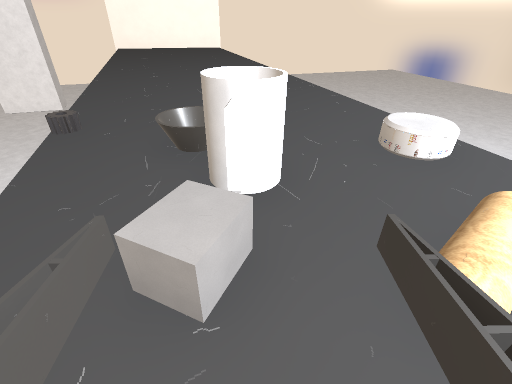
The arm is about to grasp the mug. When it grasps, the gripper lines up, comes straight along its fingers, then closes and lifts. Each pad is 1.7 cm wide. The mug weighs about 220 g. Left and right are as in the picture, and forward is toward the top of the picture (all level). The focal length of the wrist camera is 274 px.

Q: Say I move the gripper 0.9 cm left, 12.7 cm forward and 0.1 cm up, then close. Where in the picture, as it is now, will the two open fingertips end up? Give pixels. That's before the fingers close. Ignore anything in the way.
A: (171, 124) and (308, 124)

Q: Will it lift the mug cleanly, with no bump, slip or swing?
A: Yes

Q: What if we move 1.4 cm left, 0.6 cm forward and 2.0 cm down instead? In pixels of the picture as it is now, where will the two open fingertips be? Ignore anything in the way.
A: (96, 257) and (334, 254)

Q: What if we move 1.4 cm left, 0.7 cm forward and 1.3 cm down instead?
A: (94, 243) and (338, 241)

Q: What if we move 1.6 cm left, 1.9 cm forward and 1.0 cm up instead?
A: (85, 184) and (334, 184)
